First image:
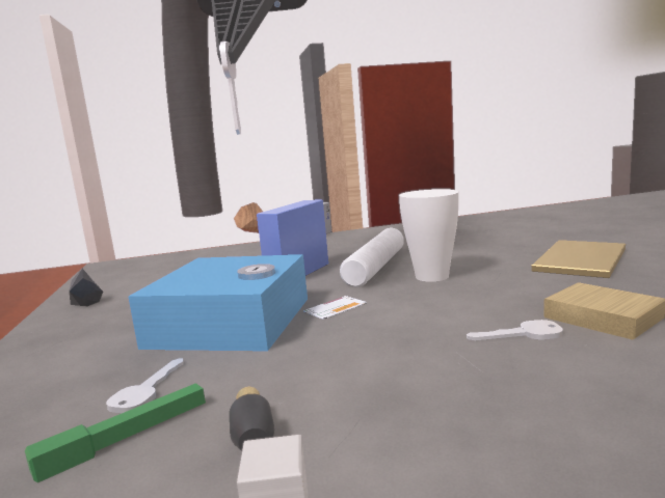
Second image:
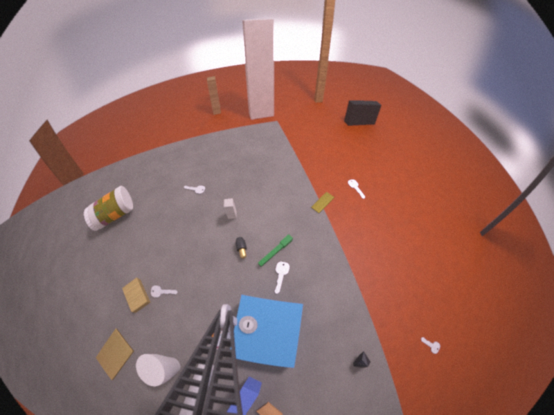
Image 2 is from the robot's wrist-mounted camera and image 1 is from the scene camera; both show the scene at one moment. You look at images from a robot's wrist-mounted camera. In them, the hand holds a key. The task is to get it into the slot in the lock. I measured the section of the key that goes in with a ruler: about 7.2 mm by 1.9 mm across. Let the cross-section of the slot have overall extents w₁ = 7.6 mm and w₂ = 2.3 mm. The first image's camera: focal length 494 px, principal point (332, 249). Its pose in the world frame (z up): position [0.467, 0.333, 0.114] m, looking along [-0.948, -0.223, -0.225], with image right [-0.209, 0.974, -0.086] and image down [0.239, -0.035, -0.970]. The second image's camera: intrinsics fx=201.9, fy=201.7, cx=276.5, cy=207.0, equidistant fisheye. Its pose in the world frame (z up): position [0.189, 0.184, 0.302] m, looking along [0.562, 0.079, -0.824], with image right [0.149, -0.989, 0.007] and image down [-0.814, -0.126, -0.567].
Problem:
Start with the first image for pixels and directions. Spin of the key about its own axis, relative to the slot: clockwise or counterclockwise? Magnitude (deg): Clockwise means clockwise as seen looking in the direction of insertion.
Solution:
Unclear from this view: somewhere between 2° clockwise and 37° counterclockwise. A closer look or another angle would help.

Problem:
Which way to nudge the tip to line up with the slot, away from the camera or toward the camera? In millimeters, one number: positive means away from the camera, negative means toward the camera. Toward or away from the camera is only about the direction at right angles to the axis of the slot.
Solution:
0.1

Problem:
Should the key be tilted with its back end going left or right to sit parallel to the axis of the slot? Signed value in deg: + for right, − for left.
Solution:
1
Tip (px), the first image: (239, 134)
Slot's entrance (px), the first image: (256, 268)
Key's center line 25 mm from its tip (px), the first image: (232, 89)
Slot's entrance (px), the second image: (248, 324)
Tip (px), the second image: (236, 322)
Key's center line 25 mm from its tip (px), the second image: (230, 320)
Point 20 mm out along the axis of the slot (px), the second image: (245, 324)
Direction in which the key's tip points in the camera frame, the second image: [-0.02, 0.59, 0.81]
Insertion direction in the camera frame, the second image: [-0.01, 0.57, 0.82]
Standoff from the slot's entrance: 81.7 mm
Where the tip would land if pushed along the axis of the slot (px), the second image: (248, 324)
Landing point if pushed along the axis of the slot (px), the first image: (256, 268)
